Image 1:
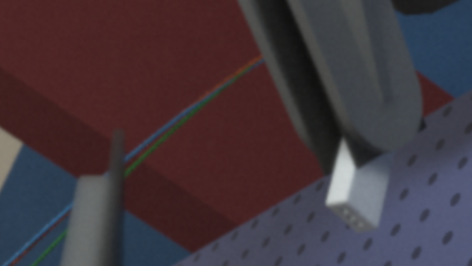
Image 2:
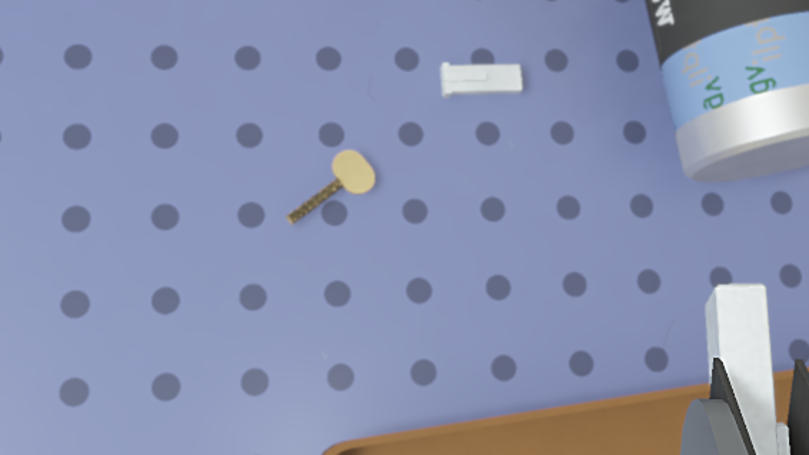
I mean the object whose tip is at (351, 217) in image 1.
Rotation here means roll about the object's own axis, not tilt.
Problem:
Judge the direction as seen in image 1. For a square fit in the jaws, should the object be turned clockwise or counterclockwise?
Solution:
Counterclockwise
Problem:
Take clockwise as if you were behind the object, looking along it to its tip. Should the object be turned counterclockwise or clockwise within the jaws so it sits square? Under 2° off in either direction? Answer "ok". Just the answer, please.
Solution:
Clockwise
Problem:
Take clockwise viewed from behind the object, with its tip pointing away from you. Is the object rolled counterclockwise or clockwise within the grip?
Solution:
Counterclockwise
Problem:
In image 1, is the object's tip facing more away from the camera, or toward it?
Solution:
Toward
